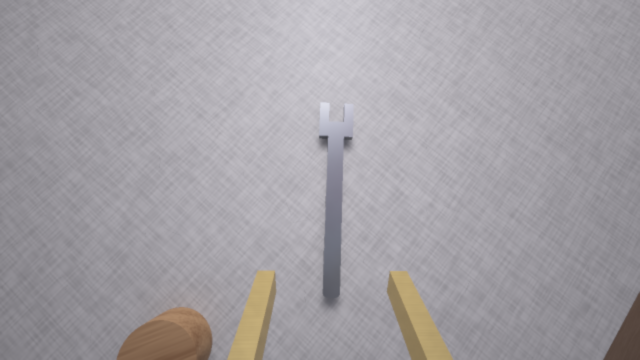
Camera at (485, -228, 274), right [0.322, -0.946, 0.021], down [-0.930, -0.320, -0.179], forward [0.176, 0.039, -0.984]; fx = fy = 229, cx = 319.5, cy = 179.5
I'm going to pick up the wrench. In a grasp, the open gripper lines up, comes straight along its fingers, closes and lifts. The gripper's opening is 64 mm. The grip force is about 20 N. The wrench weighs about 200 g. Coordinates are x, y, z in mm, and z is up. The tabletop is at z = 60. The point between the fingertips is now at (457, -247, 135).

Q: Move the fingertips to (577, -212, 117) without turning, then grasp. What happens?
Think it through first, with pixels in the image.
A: Open fingertips: (292, 94) and (378, 96)
Their height above the table: 57 mm
Way in: clear.
Between the pads: nothing. They close 52 mm short of it.
Answer: The fingers miss it, and close on air.
